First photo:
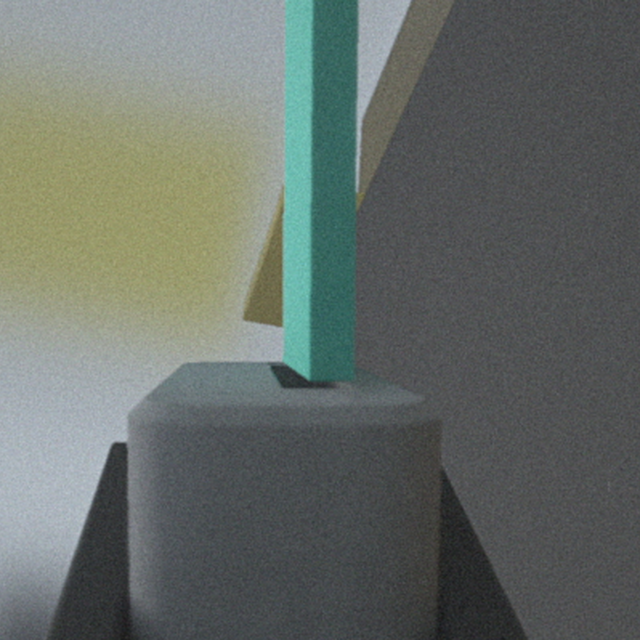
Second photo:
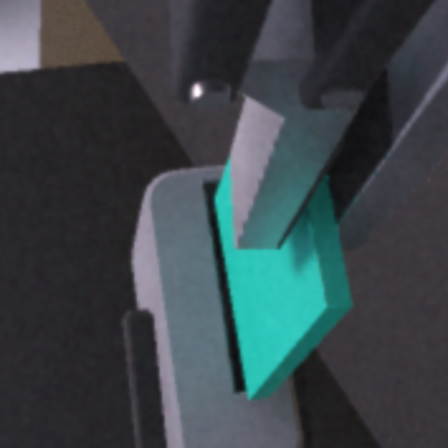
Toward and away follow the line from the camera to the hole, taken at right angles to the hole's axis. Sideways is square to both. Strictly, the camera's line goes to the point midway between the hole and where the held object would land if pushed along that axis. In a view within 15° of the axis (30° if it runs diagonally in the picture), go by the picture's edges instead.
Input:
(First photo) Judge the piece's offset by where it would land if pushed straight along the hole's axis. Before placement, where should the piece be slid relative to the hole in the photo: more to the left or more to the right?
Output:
It should be slid more to the left.
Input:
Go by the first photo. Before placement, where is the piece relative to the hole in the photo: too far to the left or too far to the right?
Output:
It's too far to the right.
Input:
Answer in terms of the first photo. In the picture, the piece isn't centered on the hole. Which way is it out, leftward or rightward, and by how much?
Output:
Rightward, 1.1 mm
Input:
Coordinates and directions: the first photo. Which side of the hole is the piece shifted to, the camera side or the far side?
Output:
The camera side, 3.3 mm.
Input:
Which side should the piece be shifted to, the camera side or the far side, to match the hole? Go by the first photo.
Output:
The far side, 3.3 mm.
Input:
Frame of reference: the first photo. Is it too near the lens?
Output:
Yes
